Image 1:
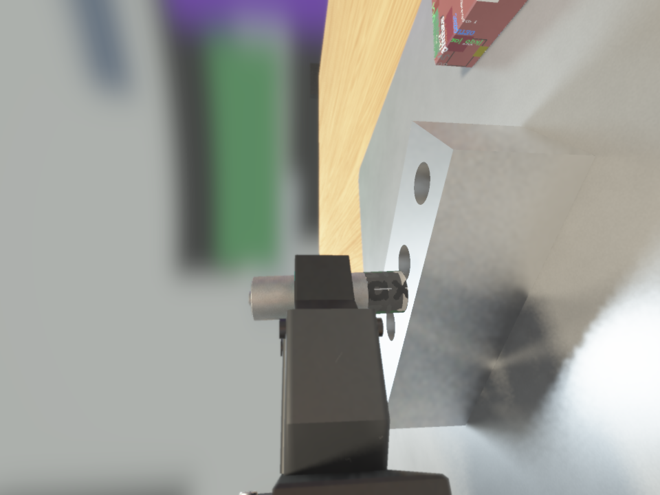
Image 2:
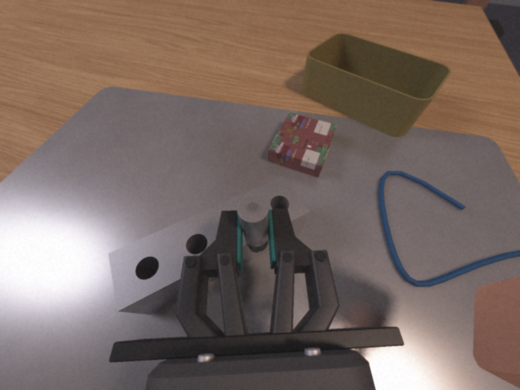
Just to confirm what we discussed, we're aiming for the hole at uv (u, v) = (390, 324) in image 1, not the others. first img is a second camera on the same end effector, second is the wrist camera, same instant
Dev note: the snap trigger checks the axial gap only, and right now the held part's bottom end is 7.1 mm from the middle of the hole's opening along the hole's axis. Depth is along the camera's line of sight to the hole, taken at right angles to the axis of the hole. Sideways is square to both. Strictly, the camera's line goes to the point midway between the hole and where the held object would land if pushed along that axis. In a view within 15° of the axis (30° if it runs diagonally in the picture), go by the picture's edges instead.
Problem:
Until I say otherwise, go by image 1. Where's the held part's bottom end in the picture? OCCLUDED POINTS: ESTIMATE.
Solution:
(402, 291)

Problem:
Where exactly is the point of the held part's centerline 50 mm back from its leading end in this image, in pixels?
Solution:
(253, 298)

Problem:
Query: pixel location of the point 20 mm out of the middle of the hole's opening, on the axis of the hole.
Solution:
(346, 324)

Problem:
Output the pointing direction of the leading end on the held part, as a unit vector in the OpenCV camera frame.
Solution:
[1.00, -0.04, 0.09]

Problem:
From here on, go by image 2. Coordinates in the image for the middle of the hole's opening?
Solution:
(196, 243)

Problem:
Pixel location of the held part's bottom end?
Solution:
(257, 241)

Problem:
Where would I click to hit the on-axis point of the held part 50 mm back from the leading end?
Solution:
(252, 207)

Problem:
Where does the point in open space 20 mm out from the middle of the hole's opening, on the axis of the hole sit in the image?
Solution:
(188, 232)

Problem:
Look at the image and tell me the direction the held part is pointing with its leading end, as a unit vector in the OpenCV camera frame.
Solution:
[0.03, 0.51, 0.86]

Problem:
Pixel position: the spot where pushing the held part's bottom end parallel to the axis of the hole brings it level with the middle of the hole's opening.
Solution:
(257, 245)

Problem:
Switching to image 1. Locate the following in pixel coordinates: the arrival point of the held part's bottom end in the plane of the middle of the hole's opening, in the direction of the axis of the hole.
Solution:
(422, 291)

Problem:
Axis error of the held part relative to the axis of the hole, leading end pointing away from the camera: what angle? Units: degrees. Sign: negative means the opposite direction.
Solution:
-1

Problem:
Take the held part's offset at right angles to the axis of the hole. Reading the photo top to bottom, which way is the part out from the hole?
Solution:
Toward the top

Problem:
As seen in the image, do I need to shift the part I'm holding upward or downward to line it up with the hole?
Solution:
downward

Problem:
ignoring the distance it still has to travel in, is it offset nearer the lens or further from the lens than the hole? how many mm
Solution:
nearer the lens, 39.9 mm

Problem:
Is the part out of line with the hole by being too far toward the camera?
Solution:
Yes

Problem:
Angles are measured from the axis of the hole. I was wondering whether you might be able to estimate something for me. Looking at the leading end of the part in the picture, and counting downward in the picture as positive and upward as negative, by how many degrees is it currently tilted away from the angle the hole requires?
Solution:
-2°

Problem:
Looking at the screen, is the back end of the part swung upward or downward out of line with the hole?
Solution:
downward
